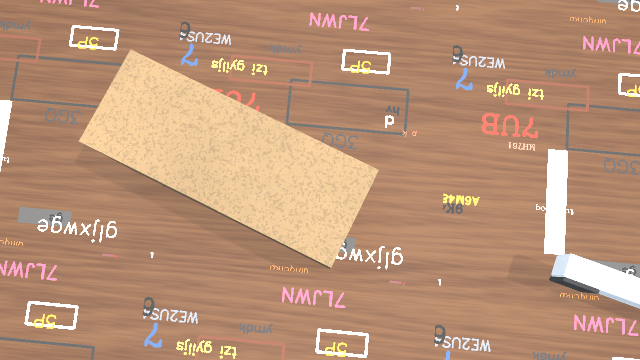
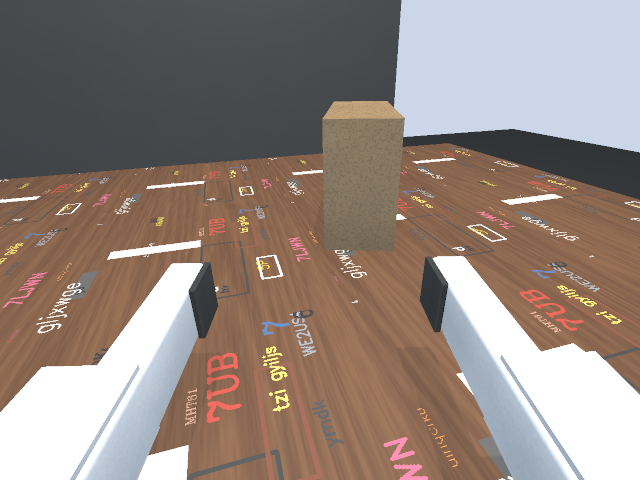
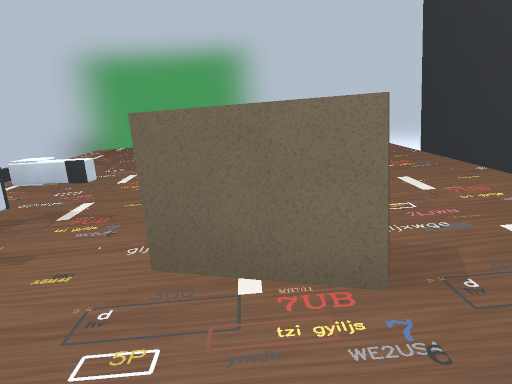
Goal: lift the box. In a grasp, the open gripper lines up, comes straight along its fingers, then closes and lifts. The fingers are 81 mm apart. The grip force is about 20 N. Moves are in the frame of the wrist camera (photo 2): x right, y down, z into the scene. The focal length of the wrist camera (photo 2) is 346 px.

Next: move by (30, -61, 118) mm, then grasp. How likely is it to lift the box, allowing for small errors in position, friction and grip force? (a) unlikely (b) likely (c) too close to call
b

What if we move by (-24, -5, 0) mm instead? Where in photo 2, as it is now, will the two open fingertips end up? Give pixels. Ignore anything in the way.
(152, 271) and (360, 265)
